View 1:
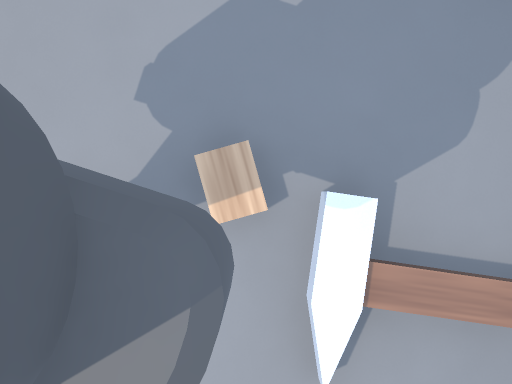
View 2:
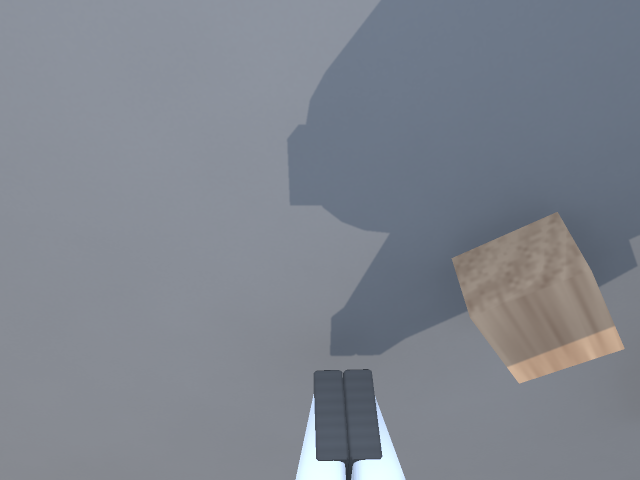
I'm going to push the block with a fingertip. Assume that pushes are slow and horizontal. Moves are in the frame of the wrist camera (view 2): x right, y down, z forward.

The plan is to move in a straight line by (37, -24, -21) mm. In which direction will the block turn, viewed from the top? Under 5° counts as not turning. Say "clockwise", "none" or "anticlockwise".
clockwise

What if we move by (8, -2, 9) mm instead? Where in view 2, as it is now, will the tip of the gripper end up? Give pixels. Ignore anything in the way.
(370, 371)
